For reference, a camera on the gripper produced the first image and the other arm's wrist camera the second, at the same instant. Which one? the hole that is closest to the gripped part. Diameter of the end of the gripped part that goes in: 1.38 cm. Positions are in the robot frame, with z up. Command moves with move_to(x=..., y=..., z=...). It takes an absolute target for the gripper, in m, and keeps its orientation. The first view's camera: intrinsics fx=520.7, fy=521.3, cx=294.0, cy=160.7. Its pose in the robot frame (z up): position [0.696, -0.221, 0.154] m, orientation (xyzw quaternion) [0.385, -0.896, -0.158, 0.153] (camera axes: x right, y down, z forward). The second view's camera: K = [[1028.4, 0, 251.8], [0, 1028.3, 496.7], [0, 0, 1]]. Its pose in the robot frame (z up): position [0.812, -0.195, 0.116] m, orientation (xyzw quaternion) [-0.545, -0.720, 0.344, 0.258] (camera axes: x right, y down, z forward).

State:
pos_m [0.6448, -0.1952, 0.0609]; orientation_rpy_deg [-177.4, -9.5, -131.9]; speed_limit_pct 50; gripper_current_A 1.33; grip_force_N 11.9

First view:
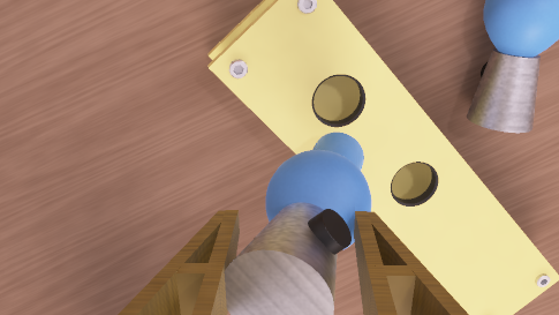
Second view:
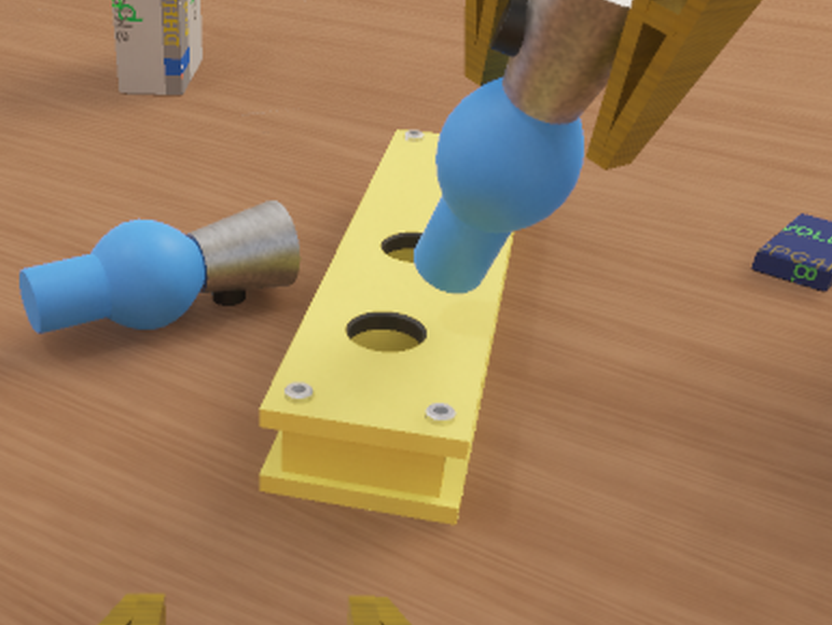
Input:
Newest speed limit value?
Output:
50%
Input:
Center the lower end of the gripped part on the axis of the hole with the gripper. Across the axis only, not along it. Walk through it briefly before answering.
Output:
Now at [0.6448, -0.1952, 0.0609]
Move by [0.0071, -0.0093, 0.0000]
x: 0.6448 + 0.0071 = 0.6519
y: -0.1952 - 0.0093 = -0.2045
z: 0.0609 + 0.0000 = 0.0609
Answer: move_to(x=0.6519, y=-0.2045, z=0.0609)
